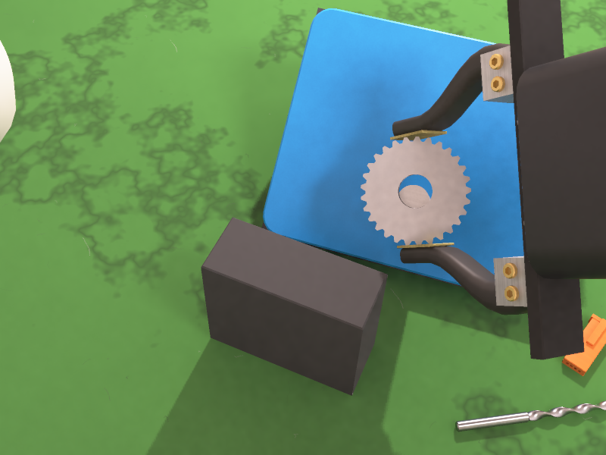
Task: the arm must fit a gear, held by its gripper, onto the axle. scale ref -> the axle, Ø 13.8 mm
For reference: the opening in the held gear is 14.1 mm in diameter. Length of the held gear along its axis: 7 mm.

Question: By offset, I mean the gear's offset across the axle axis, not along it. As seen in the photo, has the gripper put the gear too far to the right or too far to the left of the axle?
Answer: It has put it too far to the right.

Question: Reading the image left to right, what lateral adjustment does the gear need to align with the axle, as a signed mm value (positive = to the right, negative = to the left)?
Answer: -1.1 mm

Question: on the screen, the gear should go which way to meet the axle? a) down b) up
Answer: a

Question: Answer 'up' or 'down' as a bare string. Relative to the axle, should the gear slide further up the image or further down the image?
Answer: down

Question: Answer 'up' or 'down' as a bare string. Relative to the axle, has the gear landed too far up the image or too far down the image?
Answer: up
